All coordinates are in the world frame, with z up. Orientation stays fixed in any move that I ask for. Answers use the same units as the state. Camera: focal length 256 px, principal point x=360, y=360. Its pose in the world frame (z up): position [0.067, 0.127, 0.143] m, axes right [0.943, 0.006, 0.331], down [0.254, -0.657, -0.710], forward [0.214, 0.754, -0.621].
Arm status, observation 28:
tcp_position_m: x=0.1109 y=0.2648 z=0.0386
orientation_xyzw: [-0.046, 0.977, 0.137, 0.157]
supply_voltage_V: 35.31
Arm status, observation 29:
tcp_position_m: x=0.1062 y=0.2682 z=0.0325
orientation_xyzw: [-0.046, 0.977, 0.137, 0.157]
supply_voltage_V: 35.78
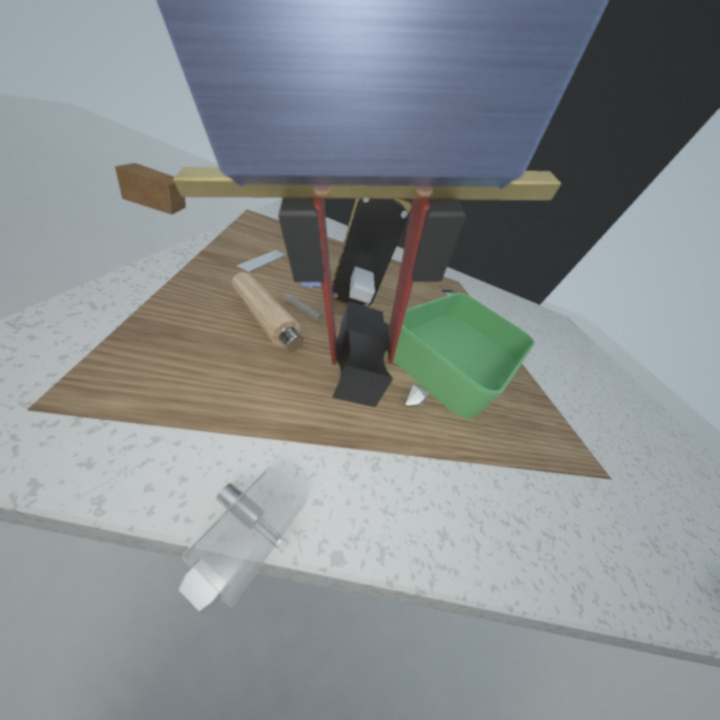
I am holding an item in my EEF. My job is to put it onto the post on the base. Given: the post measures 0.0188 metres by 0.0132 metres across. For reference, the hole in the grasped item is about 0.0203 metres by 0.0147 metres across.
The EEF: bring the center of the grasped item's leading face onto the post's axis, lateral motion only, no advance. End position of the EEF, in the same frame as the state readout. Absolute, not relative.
x=0.1039 y=0.2682 z=0.0400
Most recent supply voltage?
35.78 V
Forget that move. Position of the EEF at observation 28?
x=0.1109 y=0.2648 z=0.0386
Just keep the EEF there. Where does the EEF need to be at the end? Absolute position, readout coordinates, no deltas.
x=0.1062 y=0.2682 z=0.0325
